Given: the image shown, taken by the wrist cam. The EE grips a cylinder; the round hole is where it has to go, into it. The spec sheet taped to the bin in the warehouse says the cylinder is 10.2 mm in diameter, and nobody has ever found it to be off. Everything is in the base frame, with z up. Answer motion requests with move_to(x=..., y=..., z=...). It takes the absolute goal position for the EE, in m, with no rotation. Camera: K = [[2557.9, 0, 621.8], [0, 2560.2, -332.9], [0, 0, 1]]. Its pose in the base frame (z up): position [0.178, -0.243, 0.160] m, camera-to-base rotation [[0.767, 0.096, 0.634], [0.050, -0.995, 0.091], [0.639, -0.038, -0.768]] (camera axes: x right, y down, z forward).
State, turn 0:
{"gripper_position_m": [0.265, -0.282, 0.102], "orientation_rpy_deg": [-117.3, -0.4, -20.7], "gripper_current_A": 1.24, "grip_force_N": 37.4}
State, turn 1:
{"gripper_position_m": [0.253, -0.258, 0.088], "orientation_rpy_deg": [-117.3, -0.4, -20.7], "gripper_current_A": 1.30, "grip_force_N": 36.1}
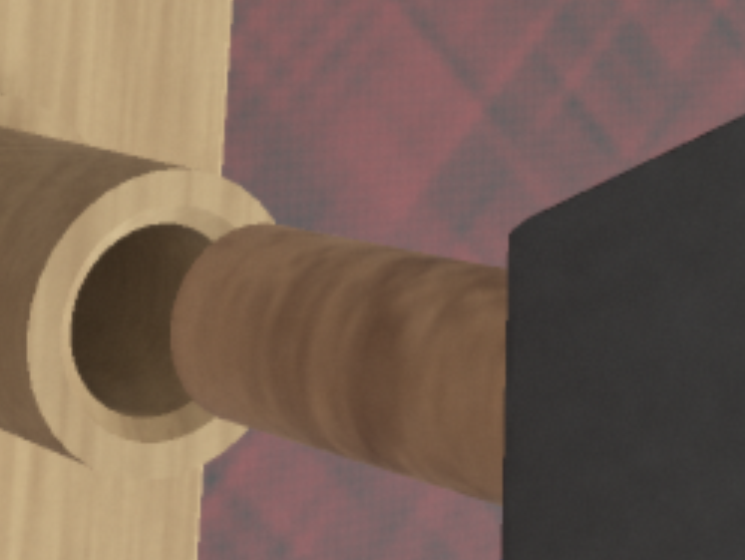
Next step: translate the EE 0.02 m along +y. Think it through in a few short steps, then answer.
Now at [0.253, -0.258, 0.088]
Move by [0.000, 0.020, 0.000]
x: 0.253 + 0.000 = 0.253
y: -0.258 + 0.020 = -0.238
z: 0.088 + 0.000 = 0.088
So: move_to(x=0.253, y=-0.238, z=0.088)

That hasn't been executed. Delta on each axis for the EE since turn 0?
[-0.012, 0.024, -0.014]

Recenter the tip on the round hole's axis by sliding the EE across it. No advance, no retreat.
move_to(x=0.253, y=-0.259, z=0.088)
